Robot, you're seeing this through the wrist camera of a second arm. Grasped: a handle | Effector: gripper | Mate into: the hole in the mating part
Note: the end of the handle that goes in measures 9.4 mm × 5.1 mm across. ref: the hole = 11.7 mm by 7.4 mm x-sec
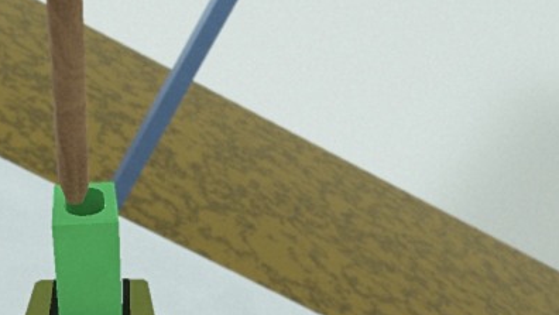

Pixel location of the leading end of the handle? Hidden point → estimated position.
[74, 195]

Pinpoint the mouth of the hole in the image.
[84, 201]

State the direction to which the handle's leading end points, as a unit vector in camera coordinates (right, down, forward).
[0.01, 0.81, 0.59]

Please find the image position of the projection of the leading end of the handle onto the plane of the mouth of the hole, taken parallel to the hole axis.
[74, 206]

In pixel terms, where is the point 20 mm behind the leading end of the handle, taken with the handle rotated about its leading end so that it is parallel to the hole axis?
[67, 90]

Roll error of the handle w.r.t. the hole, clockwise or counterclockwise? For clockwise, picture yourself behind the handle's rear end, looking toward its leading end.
Counterclockwise

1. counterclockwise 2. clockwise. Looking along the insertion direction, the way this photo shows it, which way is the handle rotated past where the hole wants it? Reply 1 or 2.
1

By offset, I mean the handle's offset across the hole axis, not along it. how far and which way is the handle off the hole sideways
1.9 mm left

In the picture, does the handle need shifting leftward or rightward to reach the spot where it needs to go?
It needs shifting rightward.

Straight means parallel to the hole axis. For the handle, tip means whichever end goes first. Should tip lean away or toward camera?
toward

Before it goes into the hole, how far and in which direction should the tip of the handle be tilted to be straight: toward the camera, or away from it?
10° toward the camera

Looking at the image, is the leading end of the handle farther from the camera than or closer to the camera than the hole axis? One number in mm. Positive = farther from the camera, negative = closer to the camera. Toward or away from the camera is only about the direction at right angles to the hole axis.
-2.1

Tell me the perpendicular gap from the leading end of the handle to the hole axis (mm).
2.8
